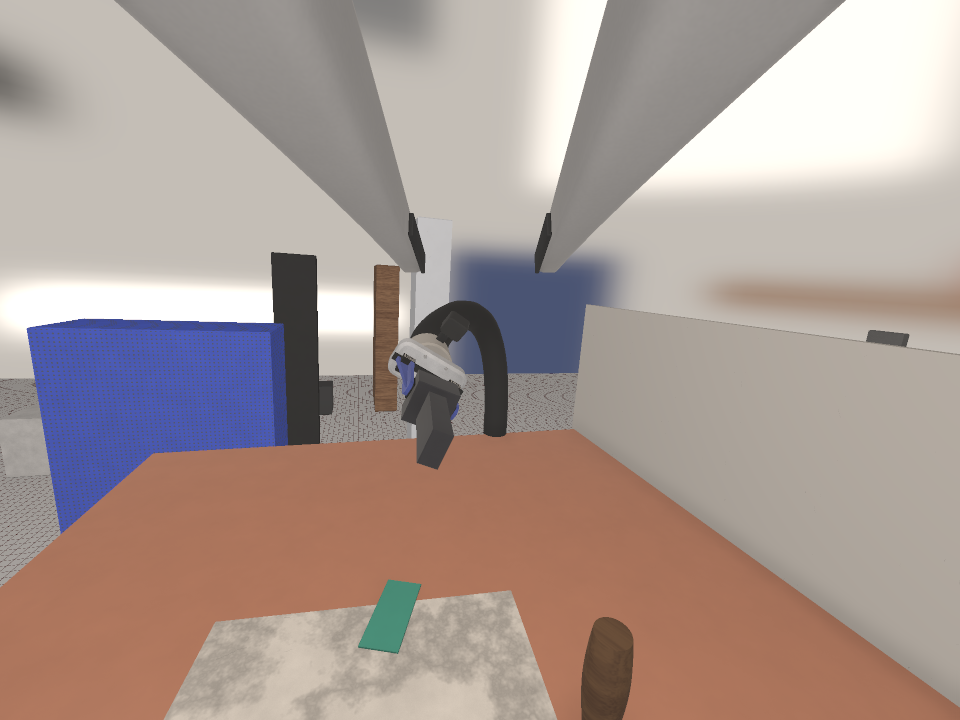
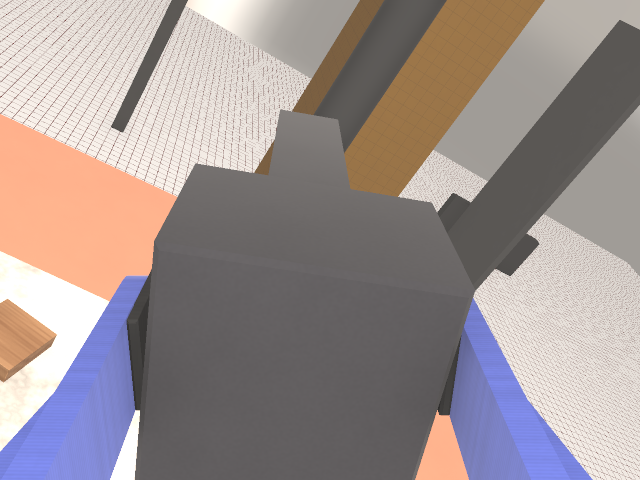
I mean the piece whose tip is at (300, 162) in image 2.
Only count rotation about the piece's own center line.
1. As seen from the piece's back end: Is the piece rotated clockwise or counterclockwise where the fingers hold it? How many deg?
8° clockwise
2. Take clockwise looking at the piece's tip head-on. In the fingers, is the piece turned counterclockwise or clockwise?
Counterclockwise
